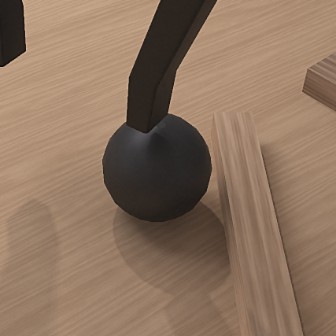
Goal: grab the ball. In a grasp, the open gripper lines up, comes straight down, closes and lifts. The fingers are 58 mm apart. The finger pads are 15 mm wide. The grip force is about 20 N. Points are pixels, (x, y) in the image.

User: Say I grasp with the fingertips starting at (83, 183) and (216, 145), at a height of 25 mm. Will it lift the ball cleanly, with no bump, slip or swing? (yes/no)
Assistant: yes
